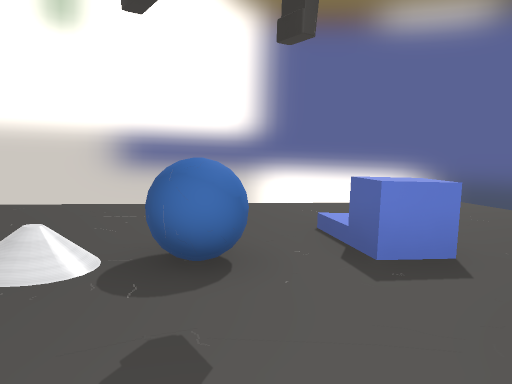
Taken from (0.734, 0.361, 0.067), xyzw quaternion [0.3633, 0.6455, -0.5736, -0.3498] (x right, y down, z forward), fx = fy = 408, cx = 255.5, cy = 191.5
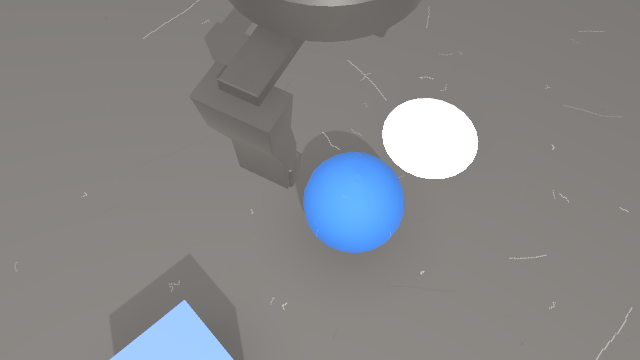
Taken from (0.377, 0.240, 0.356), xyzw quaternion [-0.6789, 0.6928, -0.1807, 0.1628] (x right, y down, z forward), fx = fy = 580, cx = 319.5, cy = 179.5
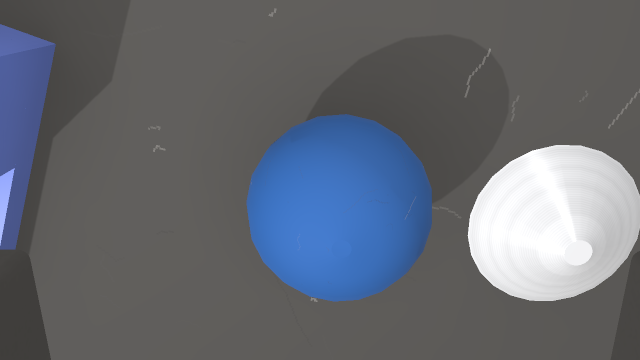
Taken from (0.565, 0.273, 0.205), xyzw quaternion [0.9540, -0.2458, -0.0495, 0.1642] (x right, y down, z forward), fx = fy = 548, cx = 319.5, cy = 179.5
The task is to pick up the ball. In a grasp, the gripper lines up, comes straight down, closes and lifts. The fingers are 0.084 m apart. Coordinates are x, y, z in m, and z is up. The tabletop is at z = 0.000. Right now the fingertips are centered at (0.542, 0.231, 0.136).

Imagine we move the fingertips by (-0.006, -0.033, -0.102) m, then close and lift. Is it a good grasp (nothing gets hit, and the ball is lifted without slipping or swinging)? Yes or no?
Yes

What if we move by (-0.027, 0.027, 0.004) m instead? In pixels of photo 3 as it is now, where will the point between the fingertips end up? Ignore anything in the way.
(59, 281)
